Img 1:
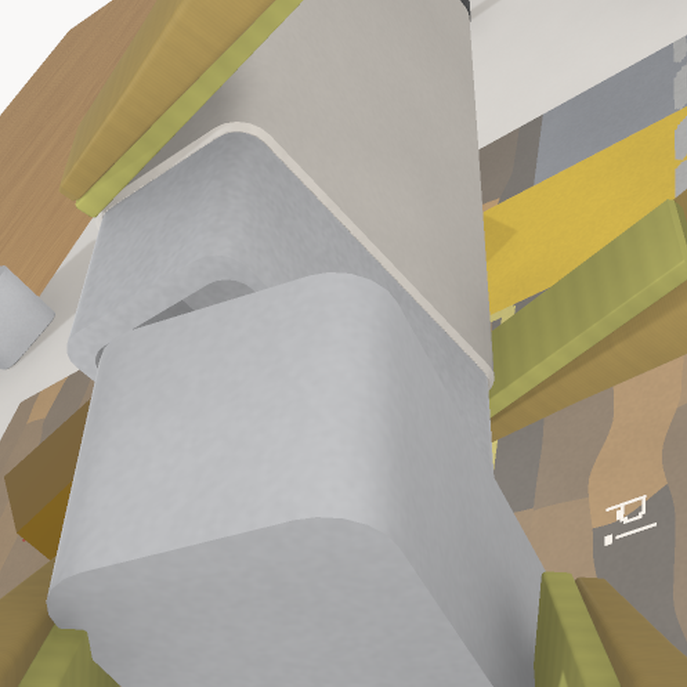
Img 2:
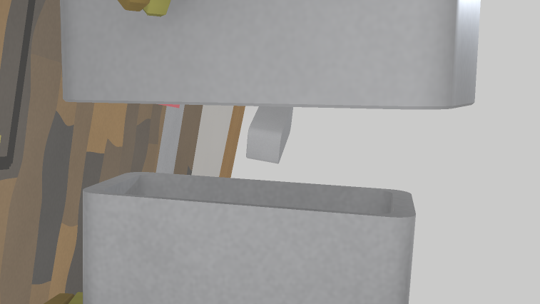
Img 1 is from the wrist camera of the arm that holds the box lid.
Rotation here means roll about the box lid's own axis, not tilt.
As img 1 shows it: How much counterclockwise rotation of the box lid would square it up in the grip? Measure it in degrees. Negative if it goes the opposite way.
-26

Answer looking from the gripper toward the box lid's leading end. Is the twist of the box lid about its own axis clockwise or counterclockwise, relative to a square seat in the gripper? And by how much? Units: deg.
counterclockwise, 26°

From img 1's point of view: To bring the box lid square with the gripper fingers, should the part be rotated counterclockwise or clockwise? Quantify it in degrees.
clockwise, 26°

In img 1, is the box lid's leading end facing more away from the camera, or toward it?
away

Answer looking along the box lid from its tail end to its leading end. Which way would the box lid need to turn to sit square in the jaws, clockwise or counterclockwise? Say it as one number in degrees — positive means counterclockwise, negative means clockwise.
-26
